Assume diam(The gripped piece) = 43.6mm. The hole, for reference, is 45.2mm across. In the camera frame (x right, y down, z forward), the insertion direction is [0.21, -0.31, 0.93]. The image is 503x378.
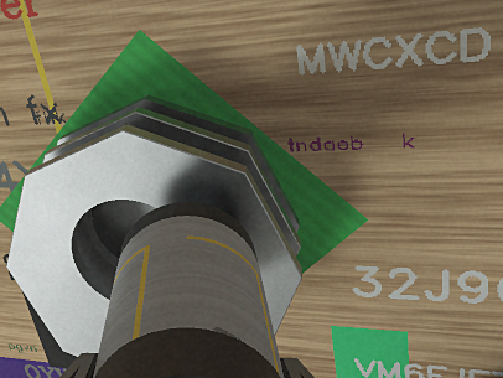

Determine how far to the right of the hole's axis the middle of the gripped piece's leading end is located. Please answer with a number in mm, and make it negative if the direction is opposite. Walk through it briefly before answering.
Leading end at (187, 260), hole at (131, 255)
Gap along the axis ≈ 11.4 mm
Pushed straight in, it lands at (193, 239)
Its miss has a component of 53.5 px to the right
Scale that way ≈ 2.88 px/mm
Offset = 53.5 / 2.88 = 18.6 mm
Answer: +18.6
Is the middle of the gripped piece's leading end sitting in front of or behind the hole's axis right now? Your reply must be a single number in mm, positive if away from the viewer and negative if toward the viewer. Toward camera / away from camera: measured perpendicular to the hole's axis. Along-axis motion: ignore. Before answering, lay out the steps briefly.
Leading end at (187, 260), hole at (131, 255)
Gap along the axis ≈ 11.4 mm
Pushed straight in, it lands at (193, 239)
Its miss has a component of 37.1 px toward the viewer
Scale that way ≈ 2.37 px/mm
Offset = 37.1 / 2.37 = 15.7 mm
Answer: -15.7
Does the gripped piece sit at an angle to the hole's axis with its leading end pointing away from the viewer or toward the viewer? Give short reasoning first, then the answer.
If it were straight, the gripped piece would be seen about 38° from end-on
It's seen about 33° from end-on
Its rear end leans 38 - 33 = 5° toward the viewer, so its leading end points away from the viewer
Answer: Away
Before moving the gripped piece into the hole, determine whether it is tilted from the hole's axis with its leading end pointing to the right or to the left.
Left
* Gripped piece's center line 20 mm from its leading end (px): (187, 300)
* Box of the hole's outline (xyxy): [71, 200, 193, 307]
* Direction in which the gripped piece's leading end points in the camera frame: [0.05, -0.26, 0.96]
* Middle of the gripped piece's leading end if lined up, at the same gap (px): (122, 276)
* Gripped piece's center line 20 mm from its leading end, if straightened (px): (176, 303)
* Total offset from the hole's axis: 24.3 mm
